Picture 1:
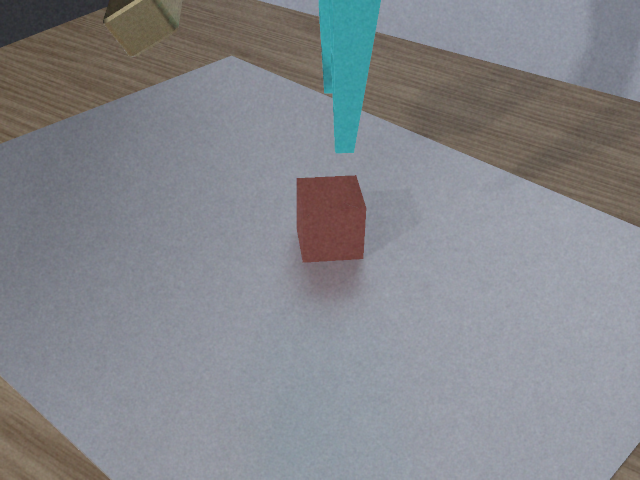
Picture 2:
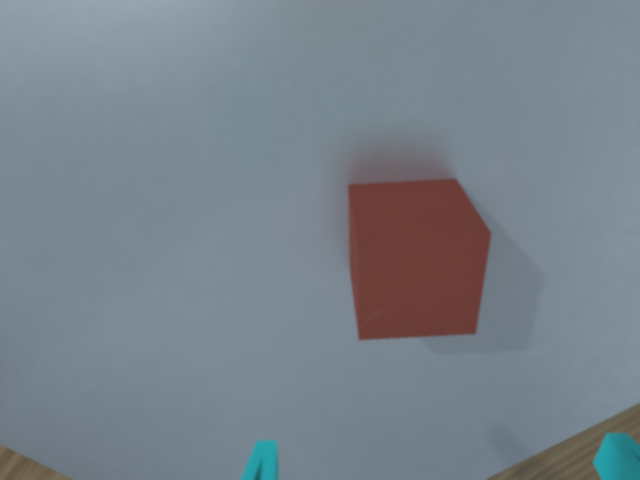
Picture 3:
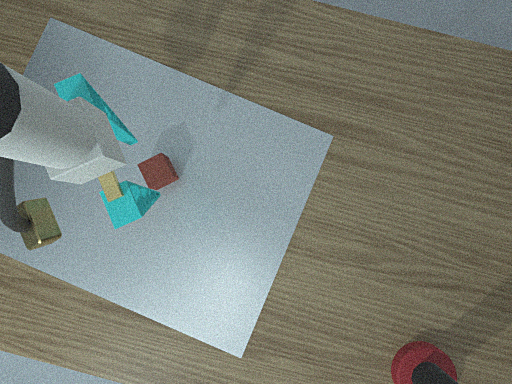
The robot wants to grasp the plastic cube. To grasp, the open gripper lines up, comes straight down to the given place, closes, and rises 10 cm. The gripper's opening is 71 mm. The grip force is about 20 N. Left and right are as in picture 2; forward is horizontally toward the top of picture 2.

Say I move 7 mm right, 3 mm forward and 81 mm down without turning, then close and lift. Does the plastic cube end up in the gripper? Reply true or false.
true

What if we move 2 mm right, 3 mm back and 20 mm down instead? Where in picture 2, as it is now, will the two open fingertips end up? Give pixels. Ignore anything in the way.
[289, 393] and [563, 387]
